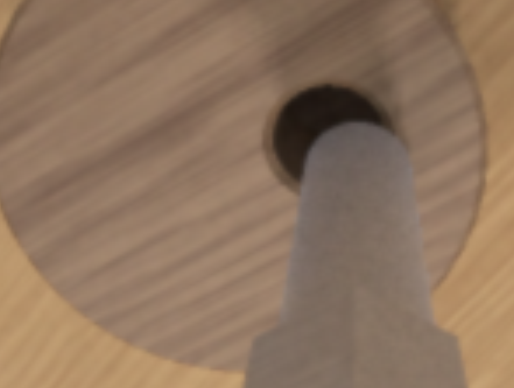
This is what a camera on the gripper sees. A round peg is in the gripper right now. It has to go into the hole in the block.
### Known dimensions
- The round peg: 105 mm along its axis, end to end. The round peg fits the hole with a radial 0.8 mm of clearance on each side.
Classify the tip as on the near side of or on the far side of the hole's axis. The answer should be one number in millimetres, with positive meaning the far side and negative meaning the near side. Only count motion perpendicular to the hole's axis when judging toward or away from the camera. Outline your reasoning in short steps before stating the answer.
Tip at (358, 173), hole at (328, 142)
Gap along the axis ≈ 2.8 mm
Pushed straight in, it lands at (358, 168)
Its miss has a component of 24.4 px to the far side
Scale that way ≈ 4.29 px/mm
Offset = 24.4 / 4.29 = 5.7 mm
=> 5.7

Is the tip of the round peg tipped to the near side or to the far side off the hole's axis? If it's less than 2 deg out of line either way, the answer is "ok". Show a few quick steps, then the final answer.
Tip at (358, 173)
50 mm back along its center line: (357, 289)
If it were straight, that would be at (357, 289)
The difference has a component of 0.0 px to the far side
At about 5.45 px/mm, that's 0.0 / 5.45 = 0.0 mm
Its back end leans asin(0.0 / 50) = 0° that way
=> ok

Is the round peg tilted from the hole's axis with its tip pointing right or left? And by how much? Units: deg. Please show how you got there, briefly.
Tip at (358, 173)
50 mm back along its center line: (357, 289)
If it were straight, that would be at (357, 289)
The difference has a component of 0.0 px left
At about 6.21 px/mm, that's 0.0 / 6.21 = 0.0 mm
Its back end leans asin(0.0 / 50) = 0° that way
=> 0 deg

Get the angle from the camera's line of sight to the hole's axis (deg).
20

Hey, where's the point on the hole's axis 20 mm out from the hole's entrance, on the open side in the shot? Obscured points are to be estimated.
(325, 177)

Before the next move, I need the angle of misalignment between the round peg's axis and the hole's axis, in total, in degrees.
0
